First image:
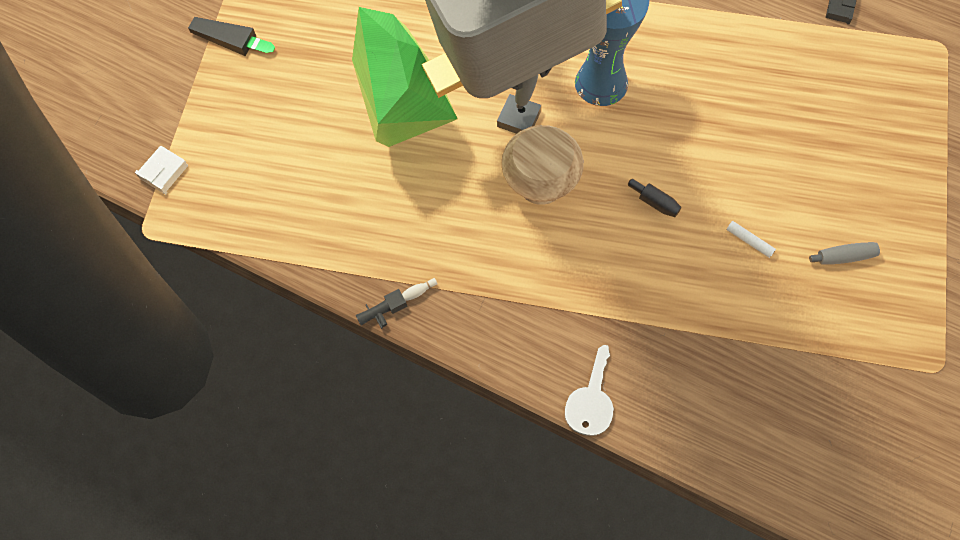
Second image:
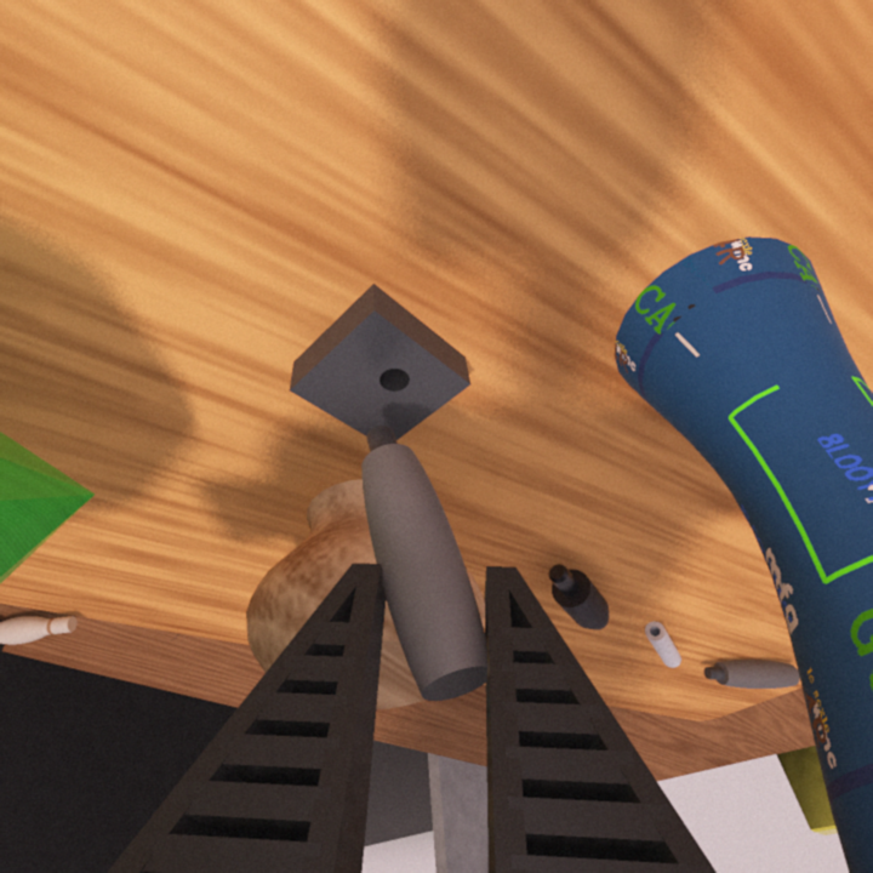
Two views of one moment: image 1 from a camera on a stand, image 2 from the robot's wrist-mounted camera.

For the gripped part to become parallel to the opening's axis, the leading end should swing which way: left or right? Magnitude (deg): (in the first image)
10° right

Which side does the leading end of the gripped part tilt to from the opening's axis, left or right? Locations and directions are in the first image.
left

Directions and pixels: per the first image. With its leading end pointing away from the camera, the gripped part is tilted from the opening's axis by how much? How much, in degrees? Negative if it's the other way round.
-5

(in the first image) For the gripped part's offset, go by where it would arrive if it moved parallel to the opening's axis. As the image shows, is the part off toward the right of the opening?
No

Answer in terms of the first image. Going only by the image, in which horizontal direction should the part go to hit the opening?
Rightward

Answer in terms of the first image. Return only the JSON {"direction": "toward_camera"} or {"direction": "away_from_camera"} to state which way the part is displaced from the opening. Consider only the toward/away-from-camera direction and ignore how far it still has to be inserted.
{"direction": "toward_camera"}

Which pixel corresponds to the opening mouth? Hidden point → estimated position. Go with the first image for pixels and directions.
(521, 109)

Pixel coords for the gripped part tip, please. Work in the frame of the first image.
(519, 106)

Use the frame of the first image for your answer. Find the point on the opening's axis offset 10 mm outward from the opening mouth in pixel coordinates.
(521, 101)

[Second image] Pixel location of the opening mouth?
(394, 380)

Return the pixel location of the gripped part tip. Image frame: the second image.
(380, 435)

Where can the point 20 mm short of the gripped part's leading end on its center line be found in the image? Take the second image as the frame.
(411, 537)

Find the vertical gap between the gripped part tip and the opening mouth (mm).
9.8

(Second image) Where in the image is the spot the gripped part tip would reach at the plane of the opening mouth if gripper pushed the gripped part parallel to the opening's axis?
(379, 394)

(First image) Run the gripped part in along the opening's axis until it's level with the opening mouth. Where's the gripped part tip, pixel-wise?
(519, 114)

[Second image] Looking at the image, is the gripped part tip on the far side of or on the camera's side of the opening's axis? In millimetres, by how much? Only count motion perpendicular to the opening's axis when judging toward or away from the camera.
3.0 mm to the far side

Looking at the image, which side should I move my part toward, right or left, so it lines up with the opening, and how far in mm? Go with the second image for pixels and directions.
Right, 2.7 mm

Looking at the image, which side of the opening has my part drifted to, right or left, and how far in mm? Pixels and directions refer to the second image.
Left, 2.7 mm
